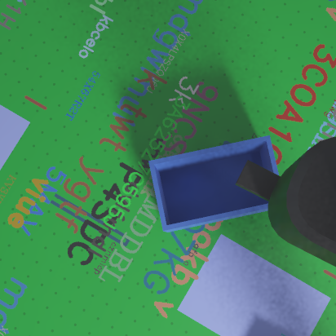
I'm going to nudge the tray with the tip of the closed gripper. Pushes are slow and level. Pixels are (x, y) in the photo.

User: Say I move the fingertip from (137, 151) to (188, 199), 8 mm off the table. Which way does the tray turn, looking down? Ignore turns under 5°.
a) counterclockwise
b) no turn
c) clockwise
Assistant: a
